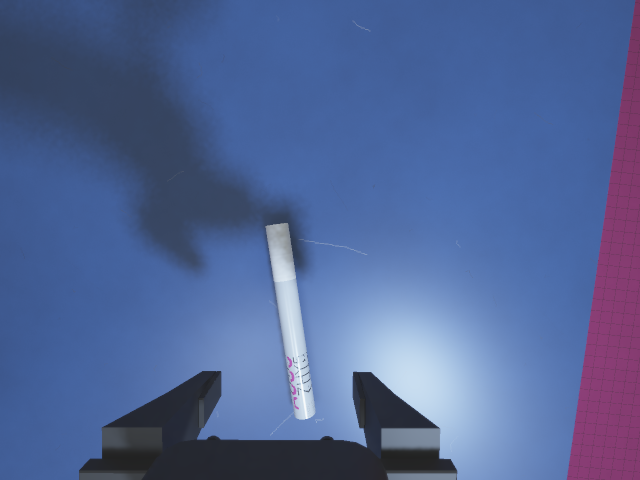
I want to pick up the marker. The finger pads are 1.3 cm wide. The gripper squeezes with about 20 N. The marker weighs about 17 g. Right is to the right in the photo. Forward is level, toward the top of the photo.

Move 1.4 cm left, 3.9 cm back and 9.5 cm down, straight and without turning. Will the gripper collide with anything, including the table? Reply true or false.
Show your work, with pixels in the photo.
Path of the gripper's tip: (287, 383) to (280, 373)
Height above the table: 8.6 cm to -0.9 cm
After 9.5 cm, a finger hits the table at (237, 366).
Answer: true

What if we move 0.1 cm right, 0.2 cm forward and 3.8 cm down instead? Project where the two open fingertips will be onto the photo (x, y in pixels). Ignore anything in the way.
(241, 349) and (347, 350)

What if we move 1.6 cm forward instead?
(221, 351) and (352, 352)
